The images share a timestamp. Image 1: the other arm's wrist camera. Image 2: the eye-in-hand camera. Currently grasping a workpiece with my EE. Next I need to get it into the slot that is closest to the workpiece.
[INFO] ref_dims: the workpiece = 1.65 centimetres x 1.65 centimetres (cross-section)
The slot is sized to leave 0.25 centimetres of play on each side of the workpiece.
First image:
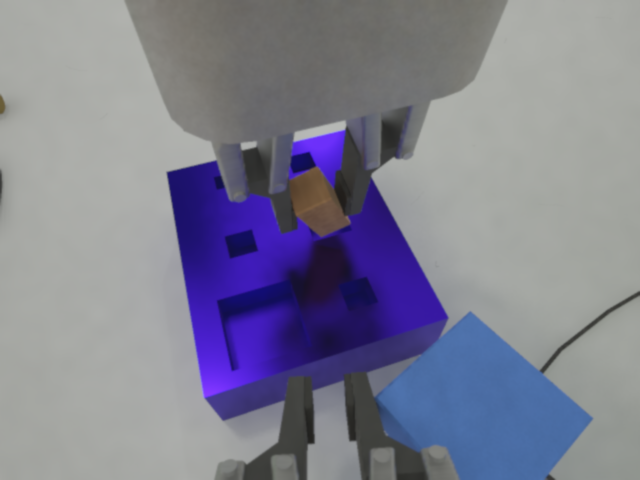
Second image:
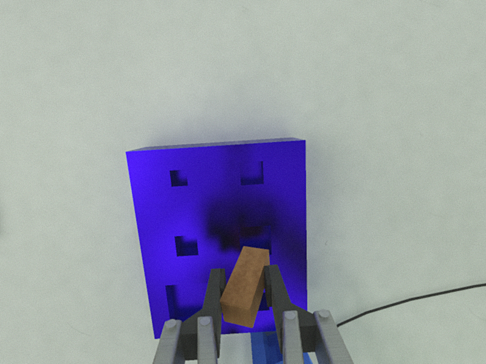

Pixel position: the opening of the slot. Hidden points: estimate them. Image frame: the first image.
(326, 220)
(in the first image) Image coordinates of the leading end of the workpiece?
(330, 216)
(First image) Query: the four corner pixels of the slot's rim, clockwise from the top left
(302, 211), (338, 201), (352, 230), (313, 241)
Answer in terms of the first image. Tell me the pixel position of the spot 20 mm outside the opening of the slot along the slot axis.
(326, 195)
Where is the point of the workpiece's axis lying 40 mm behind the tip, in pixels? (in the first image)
(308, 192)
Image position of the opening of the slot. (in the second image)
(255, 241)
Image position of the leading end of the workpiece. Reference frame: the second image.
(257, 256)
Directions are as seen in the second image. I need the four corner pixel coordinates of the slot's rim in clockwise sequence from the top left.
(238, 227), (270, 225), (271, 254), (240, 256)
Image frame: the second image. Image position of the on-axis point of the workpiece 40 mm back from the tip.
(237, 310)
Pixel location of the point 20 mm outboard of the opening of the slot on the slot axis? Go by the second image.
(257, 254)
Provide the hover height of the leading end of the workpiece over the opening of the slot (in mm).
10 mm
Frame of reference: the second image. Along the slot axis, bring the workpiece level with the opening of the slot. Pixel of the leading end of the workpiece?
(256, 249)
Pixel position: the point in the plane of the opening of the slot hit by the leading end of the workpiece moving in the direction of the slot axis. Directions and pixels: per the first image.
(330, 229)
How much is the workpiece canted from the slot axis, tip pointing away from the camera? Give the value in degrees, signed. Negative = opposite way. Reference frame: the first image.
23
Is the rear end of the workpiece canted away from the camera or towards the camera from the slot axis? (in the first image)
Towards
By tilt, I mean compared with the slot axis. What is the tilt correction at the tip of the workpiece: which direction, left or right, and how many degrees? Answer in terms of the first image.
Left, 14°
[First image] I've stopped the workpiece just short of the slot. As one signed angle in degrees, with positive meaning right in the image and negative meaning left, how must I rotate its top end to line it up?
14°
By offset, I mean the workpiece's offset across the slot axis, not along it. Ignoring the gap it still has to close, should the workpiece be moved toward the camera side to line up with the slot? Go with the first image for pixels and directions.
No
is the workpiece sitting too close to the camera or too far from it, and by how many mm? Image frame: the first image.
too close to the camera, 6 mm
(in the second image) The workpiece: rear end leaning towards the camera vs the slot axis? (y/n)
No
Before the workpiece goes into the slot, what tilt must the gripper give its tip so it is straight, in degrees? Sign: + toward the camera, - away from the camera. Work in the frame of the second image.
-16°
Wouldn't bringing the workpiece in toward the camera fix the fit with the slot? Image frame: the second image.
Yes
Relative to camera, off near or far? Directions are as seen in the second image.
Far
